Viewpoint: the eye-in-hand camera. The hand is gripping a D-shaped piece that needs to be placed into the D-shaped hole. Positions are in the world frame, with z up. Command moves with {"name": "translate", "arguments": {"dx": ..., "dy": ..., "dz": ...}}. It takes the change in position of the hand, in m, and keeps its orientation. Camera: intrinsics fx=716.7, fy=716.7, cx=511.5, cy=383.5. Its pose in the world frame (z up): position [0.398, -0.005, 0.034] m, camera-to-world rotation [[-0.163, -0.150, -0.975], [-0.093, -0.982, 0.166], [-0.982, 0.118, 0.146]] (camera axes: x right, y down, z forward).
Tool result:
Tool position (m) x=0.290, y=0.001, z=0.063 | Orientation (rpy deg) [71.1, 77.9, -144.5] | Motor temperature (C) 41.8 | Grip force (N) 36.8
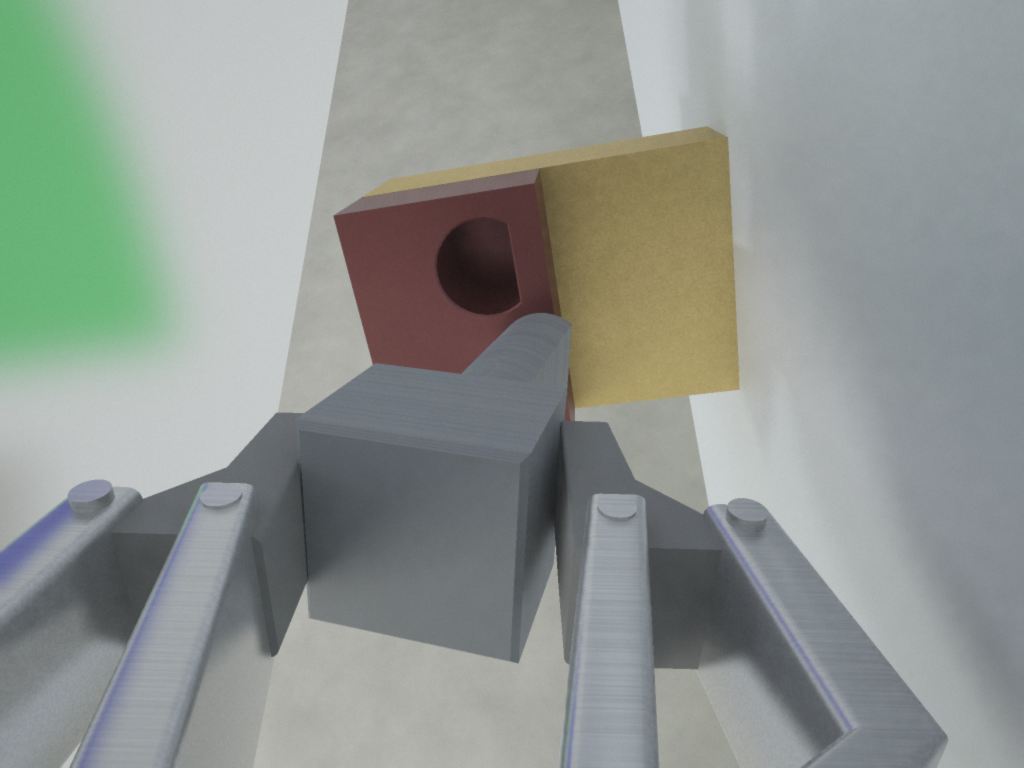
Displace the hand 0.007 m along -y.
{"name": "translate", "arguments": {"dx": 0.000, "dy": -0.007, "dz": 0.000}}
